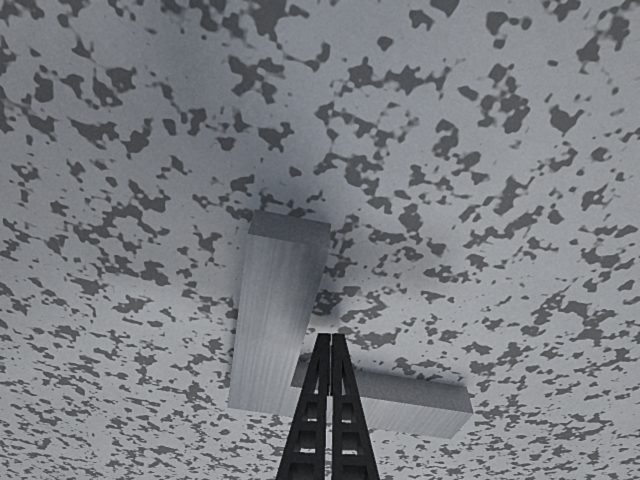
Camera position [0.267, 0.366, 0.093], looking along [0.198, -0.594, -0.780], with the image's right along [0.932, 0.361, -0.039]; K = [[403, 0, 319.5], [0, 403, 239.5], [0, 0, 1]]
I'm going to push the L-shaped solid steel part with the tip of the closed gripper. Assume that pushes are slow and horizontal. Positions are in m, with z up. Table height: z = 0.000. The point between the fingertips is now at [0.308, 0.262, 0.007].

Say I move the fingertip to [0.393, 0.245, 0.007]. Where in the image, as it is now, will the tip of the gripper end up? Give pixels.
[508, 416]

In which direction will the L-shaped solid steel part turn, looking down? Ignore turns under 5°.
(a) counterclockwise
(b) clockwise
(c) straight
c
